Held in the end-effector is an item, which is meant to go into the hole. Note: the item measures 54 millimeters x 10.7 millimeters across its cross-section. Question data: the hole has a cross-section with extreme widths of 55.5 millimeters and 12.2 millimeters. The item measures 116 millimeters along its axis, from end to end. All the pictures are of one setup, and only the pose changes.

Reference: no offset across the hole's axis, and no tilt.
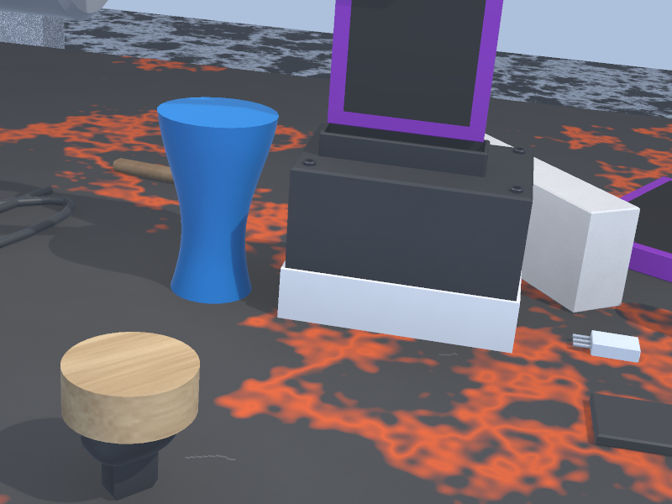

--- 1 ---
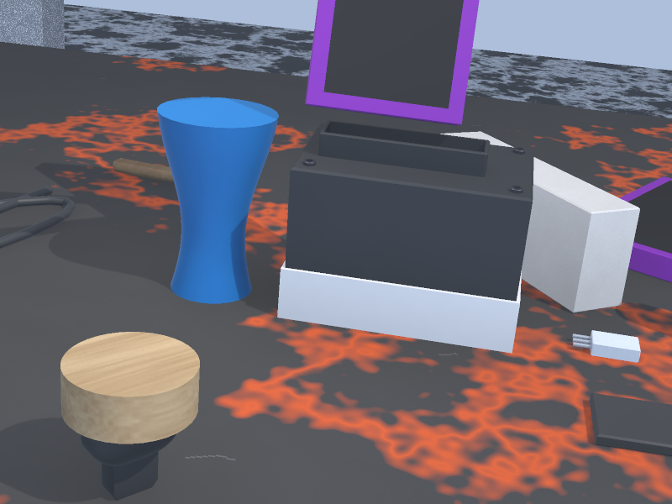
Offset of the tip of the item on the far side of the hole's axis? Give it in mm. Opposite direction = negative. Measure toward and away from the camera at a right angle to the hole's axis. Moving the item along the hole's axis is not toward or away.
+1.7
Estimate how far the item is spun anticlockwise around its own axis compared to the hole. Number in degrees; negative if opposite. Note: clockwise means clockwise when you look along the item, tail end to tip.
+13

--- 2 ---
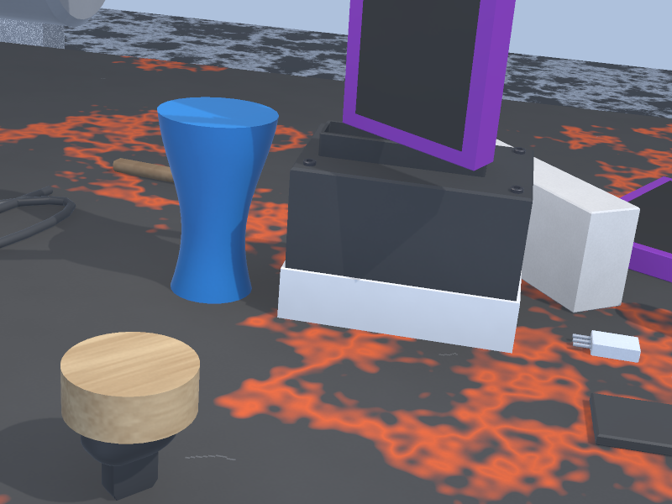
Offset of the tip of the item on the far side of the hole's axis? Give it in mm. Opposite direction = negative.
-20.0
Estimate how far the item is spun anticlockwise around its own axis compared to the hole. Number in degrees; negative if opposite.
-30

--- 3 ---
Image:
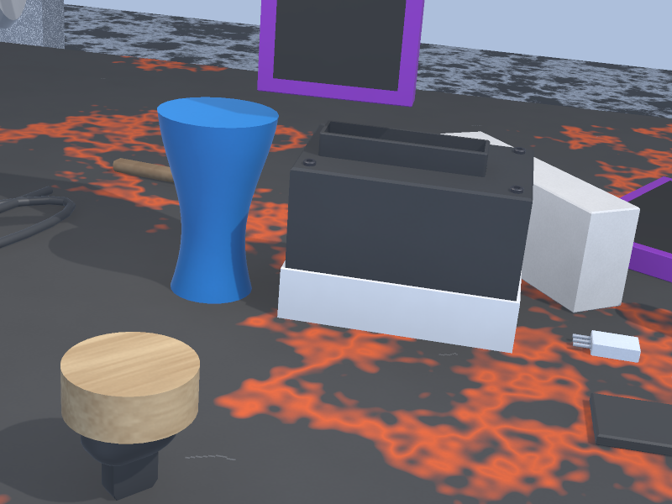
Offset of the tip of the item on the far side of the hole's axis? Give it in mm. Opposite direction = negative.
+5.2
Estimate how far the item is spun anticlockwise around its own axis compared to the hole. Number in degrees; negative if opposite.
+1

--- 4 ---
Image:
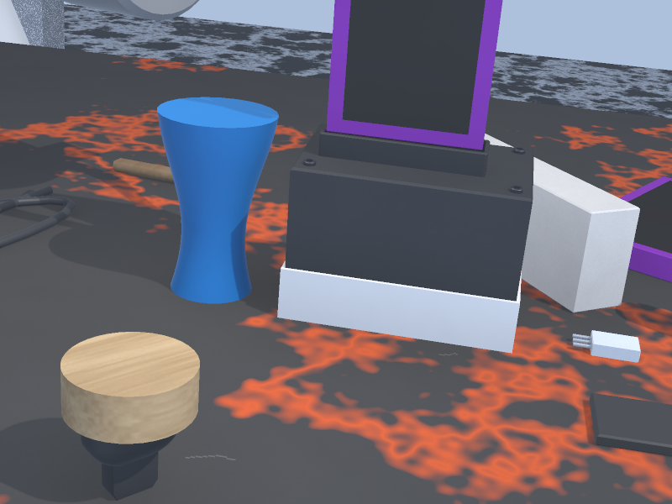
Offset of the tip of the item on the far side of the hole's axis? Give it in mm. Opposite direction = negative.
-0.6
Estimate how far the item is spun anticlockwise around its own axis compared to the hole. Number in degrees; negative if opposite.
0
